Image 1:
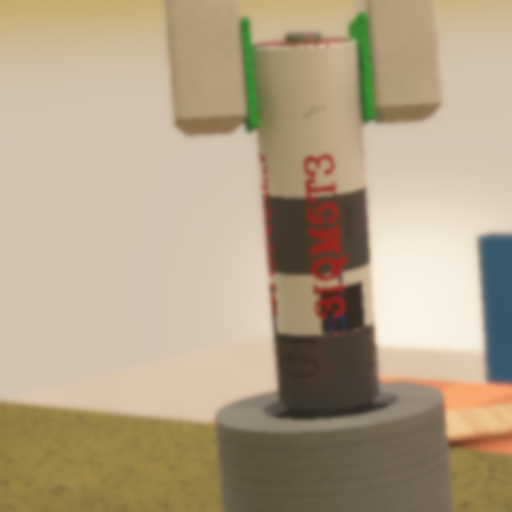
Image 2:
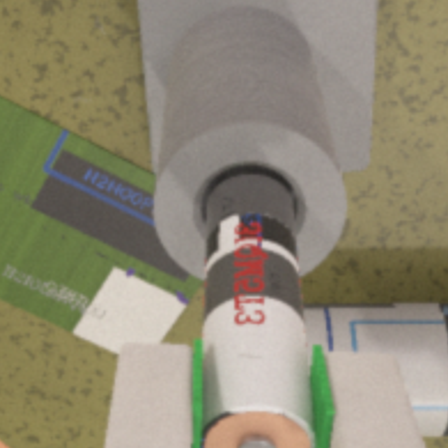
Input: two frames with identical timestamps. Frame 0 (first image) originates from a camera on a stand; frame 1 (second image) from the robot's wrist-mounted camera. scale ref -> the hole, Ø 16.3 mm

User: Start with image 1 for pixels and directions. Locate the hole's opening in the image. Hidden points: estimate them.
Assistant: [330, 404]
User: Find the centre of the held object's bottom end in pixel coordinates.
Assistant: [329, 397]
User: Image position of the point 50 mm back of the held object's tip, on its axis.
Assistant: [303, 41]
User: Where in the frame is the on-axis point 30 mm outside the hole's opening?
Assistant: [313, 191]
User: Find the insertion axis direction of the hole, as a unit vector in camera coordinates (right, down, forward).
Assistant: [0.06, 0.99, 0.11]
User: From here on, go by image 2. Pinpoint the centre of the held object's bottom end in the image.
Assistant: [249, 208]
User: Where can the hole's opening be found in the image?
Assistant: [249, 211]
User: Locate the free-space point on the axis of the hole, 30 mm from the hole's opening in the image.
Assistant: [255, 320]
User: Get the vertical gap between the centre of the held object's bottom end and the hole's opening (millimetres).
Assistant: 0.8 mm
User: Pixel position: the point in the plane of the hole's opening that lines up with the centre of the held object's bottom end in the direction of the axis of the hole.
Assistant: [249, 206]
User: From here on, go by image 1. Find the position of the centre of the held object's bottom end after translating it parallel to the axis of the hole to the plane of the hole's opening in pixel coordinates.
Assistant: [330, 403]
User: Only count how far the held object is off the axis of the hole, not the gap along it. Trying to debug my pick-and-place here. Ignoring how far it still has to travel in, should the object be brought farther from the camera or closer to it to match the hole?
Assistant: Closer
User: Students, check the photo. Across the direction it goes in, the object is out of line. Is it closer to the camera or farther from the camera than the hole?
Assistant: Farther
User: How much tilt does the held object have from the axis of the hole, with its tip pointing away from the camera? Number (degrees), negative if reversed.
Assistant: 6
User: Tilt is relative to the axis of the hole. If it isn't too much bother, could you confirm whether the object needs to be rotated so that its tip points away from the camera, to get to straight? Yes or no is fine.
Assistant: No
